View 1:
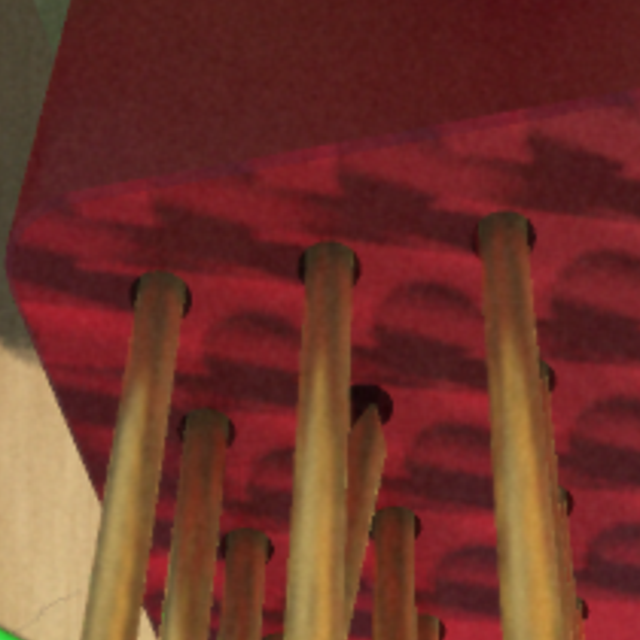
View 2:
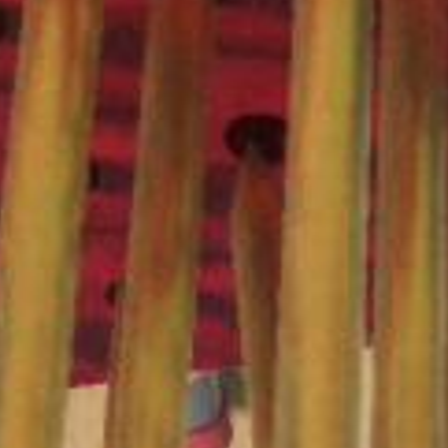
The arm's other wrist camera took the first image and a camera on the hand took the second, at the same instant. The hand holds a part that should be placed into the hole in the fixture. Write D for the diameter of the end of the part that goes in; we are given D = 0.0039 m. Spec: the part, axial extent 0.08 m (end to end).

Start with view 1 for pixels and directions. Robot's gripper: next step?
Swing the part's tail end 7° to the right, pivoting on its tip. Shift the part 0.8 mm to the left. Then push it straight in.
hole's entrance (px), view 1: (363, 407)
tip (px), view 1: (373, 406)
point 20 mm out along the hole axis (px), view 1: (361, 558)
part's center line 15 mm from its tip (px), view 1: (348, 516)
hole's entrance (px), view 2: (263, 140)
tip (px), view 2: (251, 145)
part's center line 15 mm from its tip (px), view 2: (270, 329)
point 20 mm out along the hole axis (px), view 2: (249, 392)
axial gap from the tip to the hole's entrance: 0.2 mm
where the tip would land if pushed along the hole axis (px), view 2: (251, 143)
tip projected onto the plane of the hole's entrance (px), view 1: (373, 404)

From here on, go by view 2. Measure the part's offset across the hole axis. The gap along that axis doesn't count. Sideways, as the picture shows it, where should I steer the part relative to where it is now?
Further right
